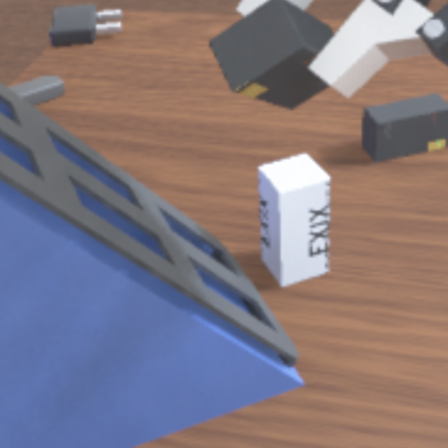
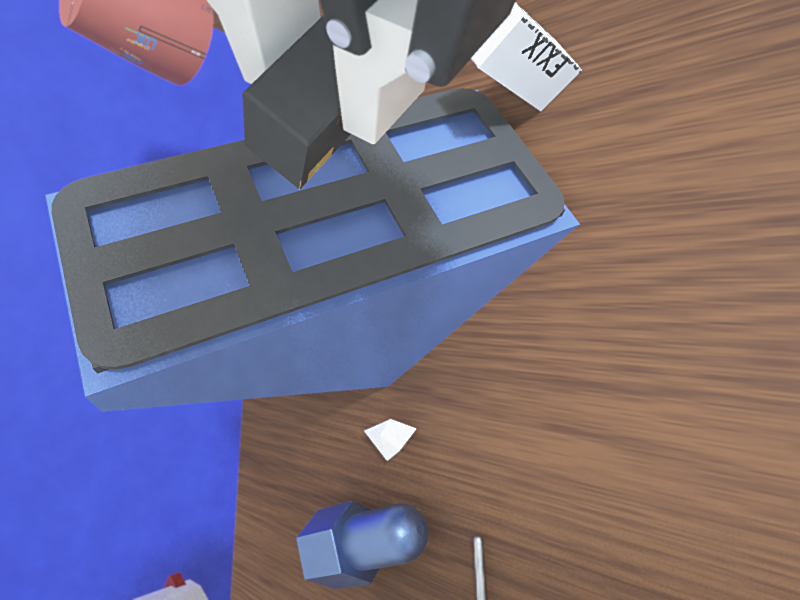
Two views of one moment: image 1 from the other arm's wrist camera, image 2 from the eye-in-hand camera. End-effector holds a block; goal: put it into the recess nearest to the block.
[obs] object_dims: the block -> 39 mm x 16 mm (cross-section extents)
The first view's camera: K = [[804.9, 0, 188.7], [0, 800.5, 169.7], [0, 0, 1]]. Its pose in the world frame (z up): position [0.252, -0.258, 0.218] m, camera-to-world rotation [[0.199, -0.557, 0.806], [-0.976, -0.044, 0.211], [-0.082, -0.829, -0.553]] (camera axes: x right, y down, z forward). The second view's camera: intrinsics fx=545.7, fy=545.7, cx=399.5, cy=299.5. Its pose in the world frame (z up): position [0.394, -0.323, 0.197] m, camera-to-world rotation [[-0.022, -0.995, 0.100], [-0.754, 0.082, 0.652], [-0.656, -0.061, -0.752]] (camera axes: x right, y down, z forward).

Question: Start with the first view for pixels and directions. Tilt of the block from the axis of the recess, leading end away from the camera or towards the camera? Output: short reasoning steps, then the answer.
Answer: If it were straight, the block would be seen about 90° from end-on
It's seen about 73° from end-on
Its tail end leans 90 - 73 = 17° towards the camera, so its leading end points away from the camera
Answer: away

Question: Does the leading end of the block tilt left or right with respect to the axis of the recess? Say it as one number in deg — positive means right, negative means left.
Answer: -13

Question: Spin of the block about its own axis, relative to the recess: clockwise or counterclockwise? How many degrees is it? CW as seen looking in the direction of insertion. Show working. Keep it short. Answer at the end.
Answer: Across its leading end, its midline runs from [240, 57] to [262, 101]
Matched to the recess, that would run from [247, 63] to [254, 95]
So it's rolled about 31° counterclockwise
Answer: counterclockwise, 31 degrees

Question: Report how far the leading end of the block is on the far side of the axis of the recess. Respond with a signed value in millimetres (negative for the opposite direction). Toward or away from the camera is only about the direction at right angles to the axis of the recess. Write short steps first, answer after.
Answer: The first view: leading end at [251, 79], recess at [123, 221]
The second view: leading end at [324, 113], recess at [341, 233]
Let g be the gap along the axis, d the offset away from the first view's camera, and s the offset to the right in the first view
s ≈ -1.8 mm
In the first view it looks 53.8 mm out along the axis: 0.97 g + 0.24 d = 53.8
In the second view it looks 28.7 mm out along the axis: 0.61 g + 0.77 d - 0.19 s = 28.7
Solving: g = 57.7 mm, d = -8.8 mm
Answer: -8.8

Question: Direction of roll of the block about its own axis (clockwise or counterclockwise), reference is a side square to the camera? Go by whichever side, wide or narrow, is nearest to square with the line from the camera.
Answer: clockwise
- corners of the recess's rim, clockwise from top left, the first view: [67, 174], [158, 235], [176, 267], [82, 205]
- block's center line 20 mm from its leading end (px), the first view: [310, 40]
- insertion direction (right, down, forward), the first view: [-0.68, 0.71, 0.14]
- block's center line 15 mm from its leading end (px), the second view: [332, 77]
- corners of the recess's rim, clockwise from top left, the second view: [274, 231], [385, 198], [406, 235], [292, 272]
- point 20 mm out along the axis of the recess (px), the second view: [341, 193]
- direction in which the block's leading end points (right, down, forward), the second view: [-0.25, 0.19, 0.95]
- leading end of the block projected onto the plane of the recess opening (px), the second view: [329, 253]
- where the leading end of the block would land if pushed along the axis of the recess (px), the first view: [113, 222]

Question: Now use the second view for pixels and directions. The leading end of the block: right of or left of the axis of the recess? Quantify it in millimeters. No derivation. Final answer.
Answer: left, 4.0 mm

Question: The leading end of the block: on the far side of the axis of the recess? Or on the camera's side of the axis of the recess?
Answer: camera's side

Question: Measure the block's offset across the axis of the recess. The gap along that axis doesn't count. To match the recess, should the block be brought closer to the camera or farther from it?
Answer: Farther
